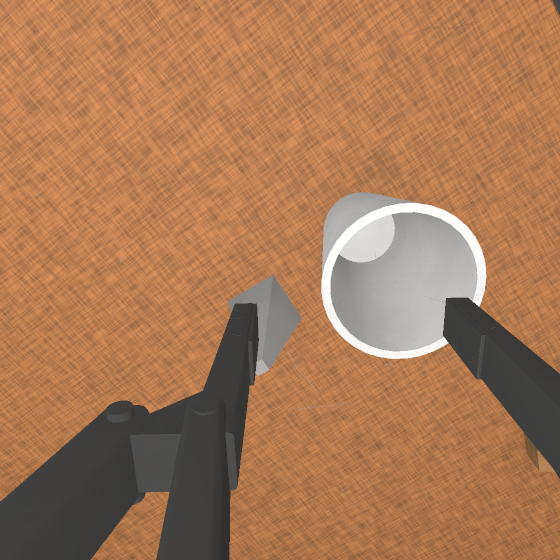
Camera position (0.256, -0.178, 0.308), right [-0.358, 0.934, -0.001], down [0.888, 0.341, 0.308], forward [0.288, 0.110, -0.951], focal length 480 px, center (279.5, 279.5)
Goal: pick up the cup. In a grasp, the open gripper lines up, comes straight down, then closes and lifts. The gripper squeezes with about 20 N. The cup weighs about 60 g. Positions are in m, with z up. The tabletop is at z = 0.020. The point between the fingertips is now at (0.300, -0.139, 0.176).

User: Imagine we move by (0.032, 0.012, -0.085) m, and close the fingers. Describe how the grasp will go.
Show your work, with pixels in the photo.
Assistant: Open fingertips: (266, 318) and (379, 315)
Their height above the table: 0.071 m
Way in: a finger hits the cup at (395, 358).
Answer: A finger hits the cup on the way in.
